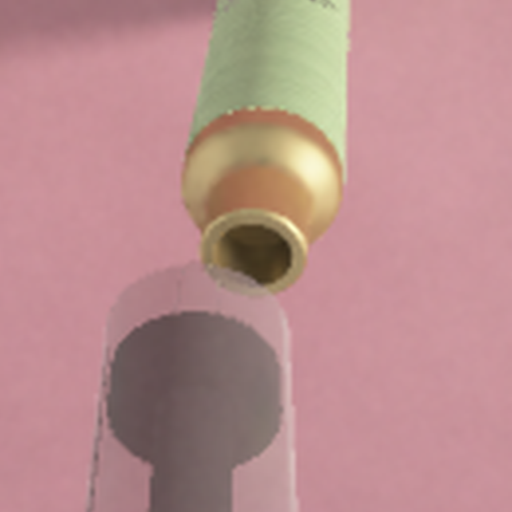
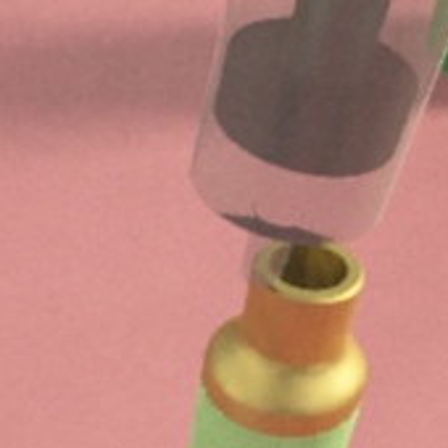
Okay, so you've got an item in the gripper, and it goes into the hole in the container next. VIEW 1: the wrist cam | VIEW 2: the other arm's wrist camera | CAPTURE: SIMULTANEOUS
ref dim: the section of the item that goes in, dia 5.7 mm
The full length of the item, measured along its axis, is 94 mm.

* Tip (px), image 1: [198, 275]
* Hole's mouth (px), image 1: [253, 255]
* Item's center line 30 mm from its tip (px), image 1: [192, 451]
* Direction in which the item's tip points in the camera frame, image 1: [0.06, -0.51, 0.86]
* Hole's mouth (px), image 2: [308, 266]
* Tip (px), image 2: [259, 275]
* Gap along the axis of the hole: 1 mm
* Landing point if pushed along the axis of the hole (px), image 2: [258, 281]
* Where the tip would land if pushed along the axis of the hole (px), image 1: [199, 272]
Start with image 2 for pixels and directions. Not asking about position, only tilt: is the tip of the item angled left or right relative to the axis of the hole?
Left
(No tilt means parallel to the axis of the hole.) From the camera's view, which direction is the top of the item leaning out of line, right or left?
Right
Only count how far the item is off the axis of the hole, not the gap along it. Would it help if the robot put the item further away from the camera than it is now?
Yes
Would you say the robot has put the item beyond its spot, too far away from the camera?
No
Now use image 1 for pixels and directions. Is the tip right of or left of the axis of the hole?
Left
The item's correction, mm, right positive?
6 mm
